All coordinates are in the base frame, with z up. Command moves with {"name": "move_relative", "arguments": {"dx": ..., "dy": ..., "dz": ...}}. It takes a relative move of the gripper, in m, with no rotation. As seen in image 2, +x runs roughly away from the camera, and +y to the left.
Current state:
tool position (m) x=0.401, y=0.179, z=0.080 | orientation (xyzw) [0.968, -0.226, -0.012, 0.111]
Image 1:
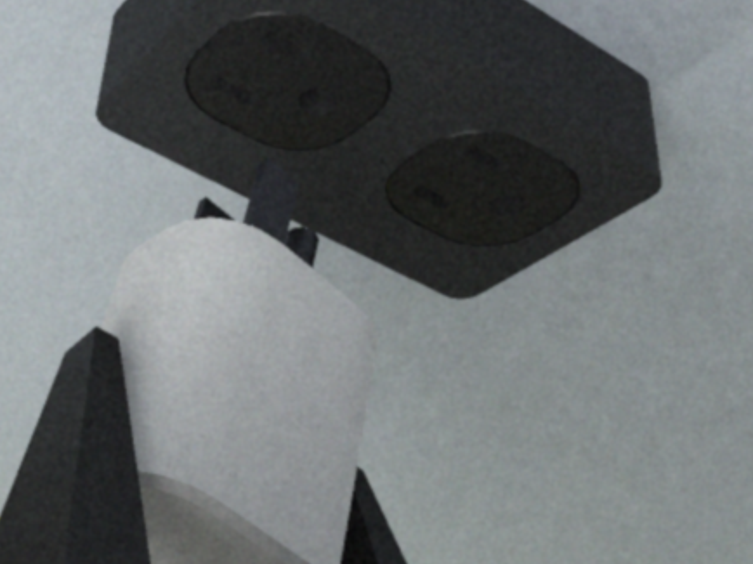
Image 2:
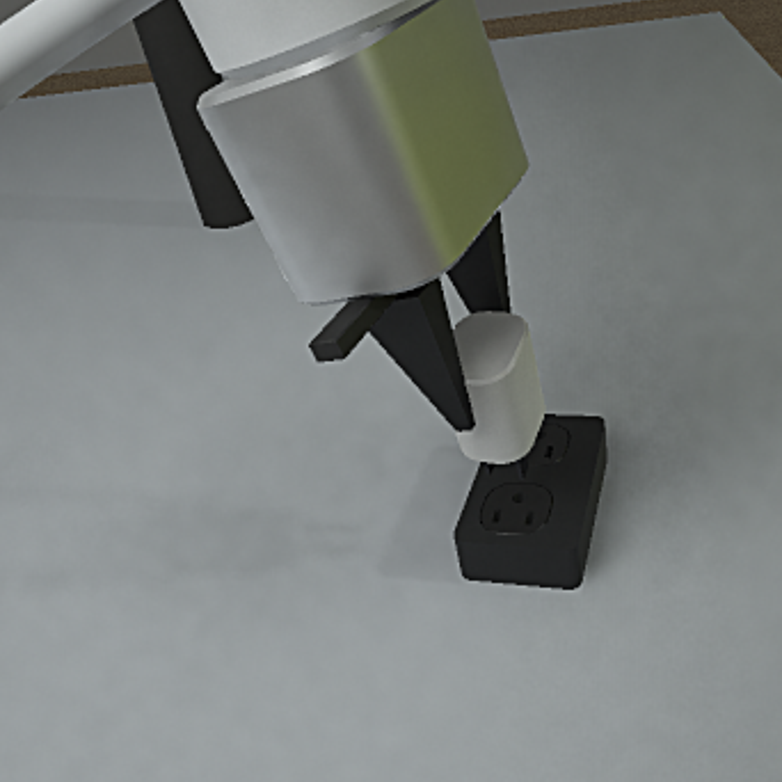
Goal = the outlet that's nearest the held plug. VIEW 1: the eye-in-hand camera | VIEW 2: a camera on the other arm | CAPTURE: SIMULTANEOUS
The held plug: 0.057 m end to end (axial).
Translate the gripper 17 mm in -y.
{"name": "move_relative", "arguments": {"dx": 0.000, "dy": -0.017, "dz": 0.000}}

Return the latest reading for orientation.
[0.968, -0.226, -0.012, 0.111]
